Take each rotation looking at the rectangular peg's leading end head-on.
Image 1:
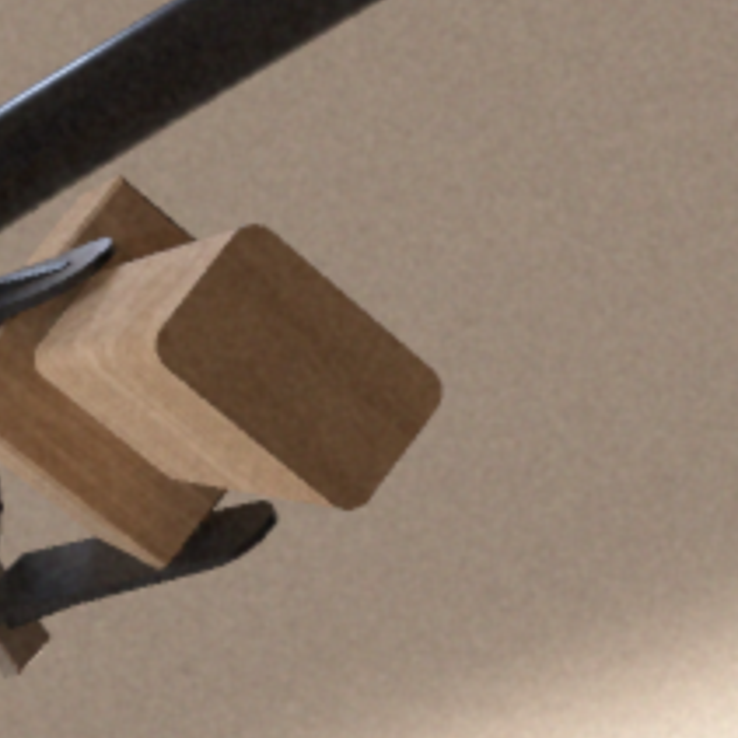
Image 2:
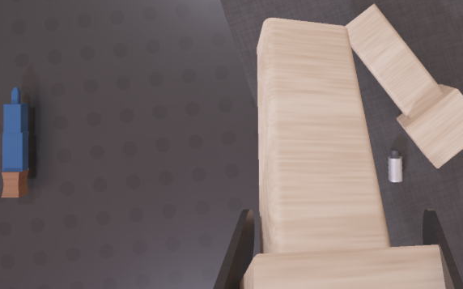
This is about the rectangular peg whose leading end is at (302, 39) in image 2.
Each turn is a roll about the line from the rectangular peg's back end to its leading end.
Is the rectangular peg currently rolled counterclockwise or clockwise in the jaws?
Counterclockwise
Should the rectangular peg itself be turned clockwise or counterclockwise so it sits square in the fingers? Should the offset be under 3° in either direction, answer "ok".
Clockwise
